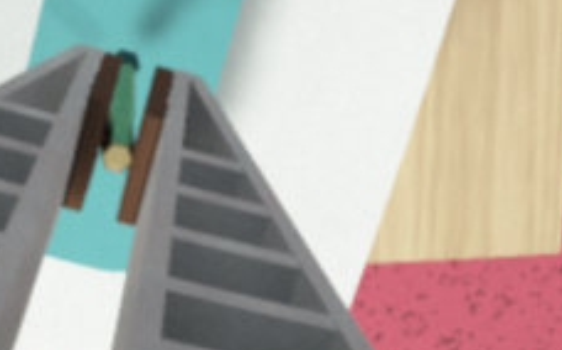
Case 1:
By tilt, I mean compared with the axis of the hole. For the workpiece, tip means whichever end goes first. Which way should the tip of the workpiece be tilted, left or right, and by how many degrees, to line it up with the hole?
Right, 4 degrees

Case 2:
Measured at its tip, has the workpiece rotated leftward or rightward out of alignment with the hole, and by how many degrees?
Leftward, 4°

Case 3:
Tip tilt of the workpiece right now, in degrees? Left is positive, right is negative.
+4°
